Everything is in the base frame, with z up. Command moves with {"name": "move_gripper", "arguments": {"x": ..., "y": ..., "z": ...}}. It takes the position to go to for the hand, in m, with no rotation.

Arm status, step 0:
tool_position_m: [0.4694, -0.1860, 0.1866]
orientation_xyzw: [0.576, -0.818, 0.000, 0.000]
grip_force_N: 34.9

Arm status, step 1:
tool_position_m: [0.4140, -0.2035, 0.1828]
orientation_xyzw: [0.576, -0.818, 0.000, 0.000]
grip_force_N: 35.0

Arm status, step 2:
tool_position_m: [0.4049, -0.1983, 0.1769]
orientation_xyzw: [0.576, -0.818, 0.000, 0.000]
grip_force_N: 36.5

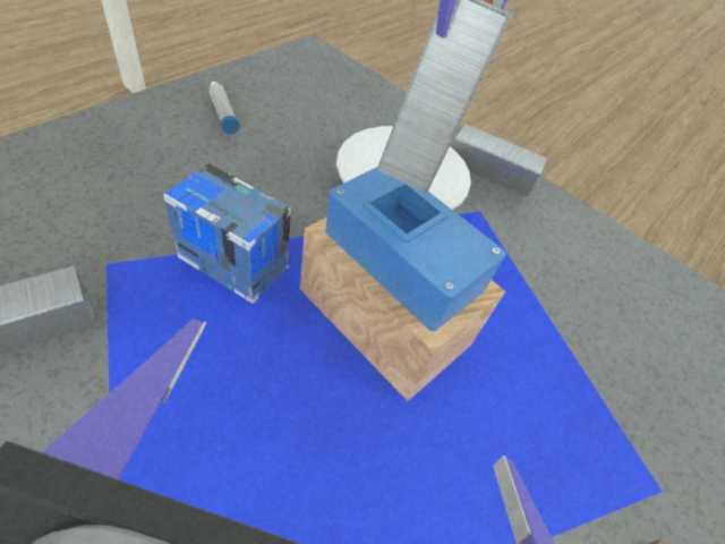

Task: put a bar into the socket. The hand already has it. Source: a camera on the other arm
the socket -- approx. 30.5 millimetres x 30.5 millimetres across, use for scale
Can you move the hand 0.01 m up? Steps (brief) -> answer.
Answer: Now at [0.4049, -0.1983, 0.1769]
Move by [0.0000, 0.0000, 0.0100]
x: 0.4049 + 0.0000 = 0.4049
y: -0.1983 + 0.0000 = -0.1983
z: 0.1769 + 0.0100 = 0.1869
Final answer: {"name": "move_gripper", "arguments": {"x": 0.4049, "y": -0.1983, "z": 0.1869}}
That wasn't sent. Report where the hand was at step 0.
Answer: [0.4694, -0.1860, 0.1866]
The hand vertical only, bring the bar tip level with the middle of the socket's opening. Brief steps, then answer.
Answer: Now at [0.4049, -0.1983, 0.1769]
Move by [0.0000, 0.0000, -0.0237]
x: 0.4049 + 0.0000 = 0.4049
y: -0.1983 + 0.0000 = -0.1983
z: 0.1769 - 0.0237 = 0.1532
Final answer: {"name": "move_gripper", "arguments": {"x": 0.4049, "y": -0.1983, "z": 0.1532}}
